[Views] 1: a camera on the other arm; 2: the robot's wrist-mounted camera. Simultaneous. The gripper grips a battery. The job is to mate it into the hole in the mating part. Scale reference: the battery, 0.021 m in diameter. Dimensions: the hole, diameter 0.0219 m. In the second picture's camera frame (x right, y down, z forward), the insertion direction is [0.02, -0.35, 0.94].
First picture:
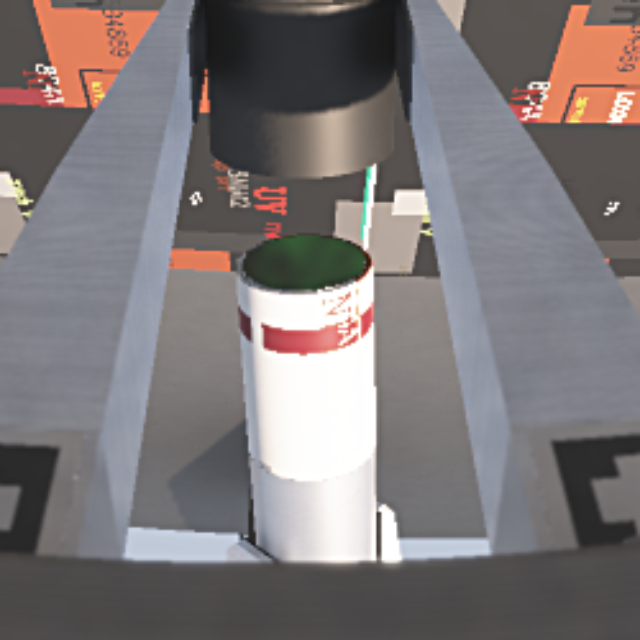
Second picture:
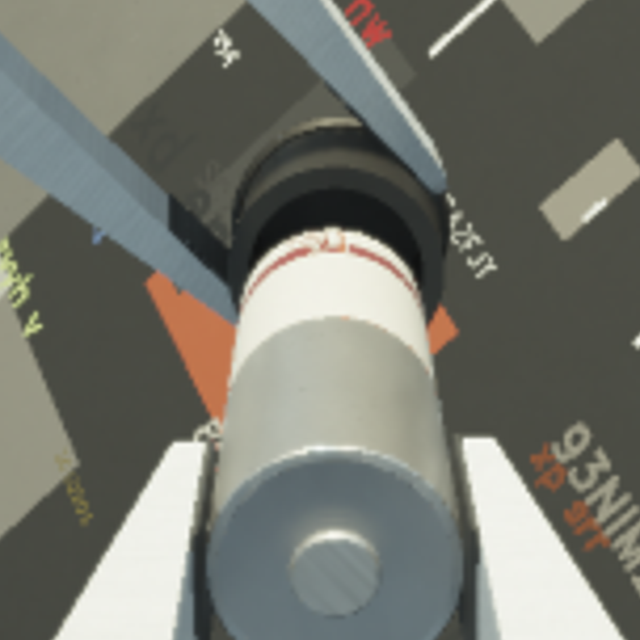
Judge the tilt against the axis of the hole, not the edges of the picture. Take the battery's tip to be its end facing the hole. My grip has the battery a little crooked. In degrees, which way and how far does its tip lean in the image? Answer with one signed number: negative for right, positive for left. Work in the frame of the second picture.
2°
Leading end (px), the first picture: [303, 262]
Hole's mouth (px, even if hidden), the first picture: [302, 144]
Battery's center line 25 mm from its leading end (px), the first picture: [309, 396]
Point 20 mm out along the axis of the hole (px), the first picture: [303, 266]
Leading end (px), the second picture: [331, 317]
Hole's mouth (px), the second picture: [335, 273]
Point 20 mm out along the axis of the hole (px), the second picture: [330, 319]
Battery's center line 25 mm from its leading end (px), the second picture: [332, 387]
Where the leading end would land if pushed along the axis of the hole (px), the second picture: [336, 273]
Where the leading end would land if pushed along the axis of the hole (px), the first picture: [302, 144]
